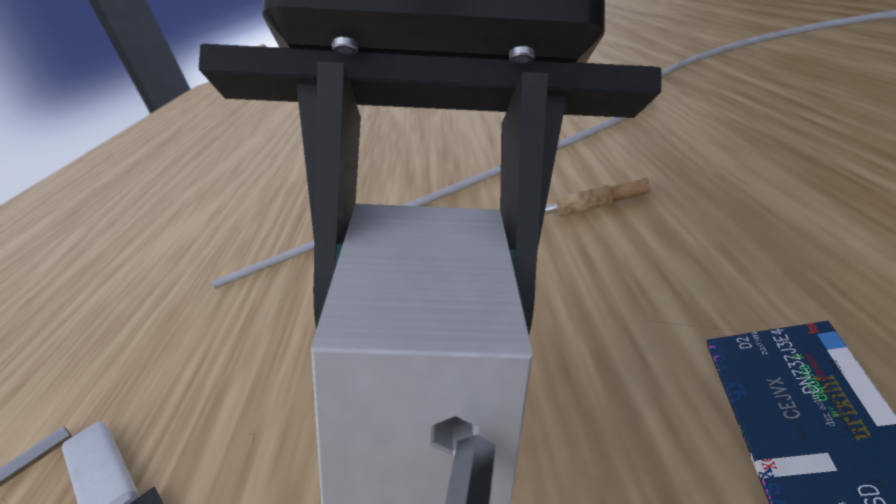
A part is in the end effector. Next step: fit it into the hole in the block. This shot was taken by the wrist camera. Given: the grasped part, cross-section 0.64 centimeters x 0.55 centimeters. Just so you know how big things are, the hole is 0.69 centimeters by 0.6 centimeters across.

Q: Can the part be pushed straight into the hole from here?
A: No. Tilt the part's tail end 9° to the right and 5° away from the viewer, pivoting on its leading end. Turn it 3° clockwise, as seen from its tail end. Move the part 3 mm to the left. Then slide it straight in.
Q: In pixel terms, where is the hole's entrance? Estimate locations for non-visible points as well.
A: (454, 436)
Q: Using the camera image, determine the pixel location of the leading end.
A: (476, 450)
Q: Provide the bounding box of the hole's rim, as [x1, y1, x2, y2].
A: [433, 419, 475, 452]
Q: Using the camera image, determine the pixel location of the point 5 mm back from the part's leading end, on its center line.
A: (472, 474)
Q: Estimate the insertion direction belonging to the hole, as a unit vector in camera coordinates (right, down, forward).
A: [-0.01, -0.46, 0.89]
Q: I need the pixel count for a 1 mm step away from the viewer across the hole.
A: 5.0
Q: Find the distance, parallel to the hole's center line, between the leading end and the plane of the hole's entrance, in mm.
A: 3 mm
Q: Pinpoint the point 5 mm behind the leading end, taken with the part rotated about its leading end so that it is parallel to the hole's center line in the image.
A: (478, 477)
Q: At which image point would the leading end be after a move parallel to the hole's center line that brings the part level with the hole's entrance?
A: (475, 436)
